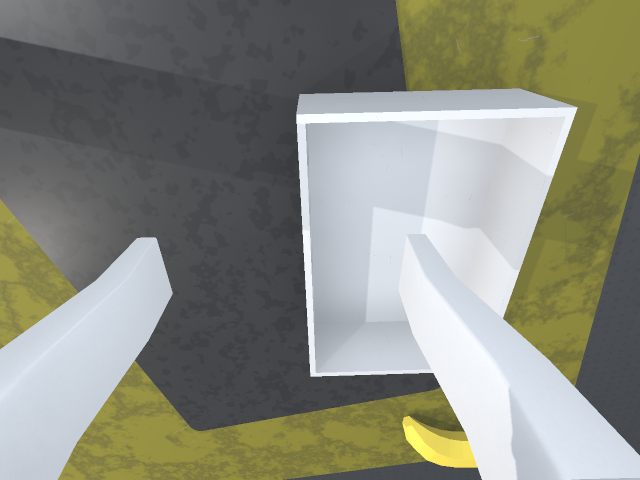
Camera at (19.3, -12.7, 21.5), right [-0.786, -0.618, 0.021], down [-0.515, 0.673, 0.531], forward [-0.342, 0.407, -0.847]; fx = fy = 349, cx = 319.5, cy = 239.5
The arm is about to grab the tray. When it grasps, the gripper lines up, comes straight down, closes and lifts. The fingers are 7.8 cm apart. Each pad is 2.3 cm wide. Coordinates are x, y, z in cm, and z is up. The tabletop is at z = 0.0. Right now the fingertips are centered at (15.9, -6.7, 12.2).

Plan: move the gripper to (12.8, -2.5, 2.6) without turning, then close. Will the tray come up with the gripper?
Yes

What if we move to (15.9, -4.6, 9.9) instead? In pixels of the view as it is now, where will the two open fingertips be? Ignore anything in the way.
(162, 266) and (353, 263)

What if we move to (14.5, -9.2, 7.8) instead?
(260, 182) and (445, 180)

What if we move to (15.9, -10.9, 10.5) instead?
(240, 152) and (482, 150)

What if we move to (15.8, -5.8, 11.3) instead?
(165, 270) and (380, 267)
